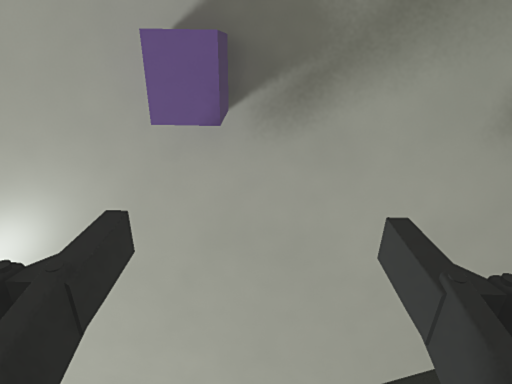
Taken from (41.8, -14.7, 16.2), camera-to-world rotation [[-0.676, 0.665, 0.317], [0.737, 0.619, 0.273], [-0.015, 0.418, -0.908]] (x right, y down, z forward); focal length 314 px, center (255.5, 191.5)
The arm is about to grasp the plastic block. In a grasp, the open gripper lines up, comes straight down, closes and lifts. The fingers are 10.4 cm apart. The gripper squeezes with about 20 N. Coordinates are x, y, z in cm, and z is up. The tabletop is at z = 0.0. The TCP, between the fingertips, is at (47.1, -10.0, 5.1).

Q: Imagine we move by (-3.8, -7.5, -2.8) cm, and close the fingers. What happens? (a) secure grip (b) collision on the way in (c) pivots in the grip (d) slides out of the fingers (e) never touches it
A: a

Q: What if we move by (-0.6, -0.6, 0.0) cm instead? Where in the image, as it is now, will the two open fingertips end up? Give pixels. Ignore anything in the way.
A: (128, 214) and (385, 221)
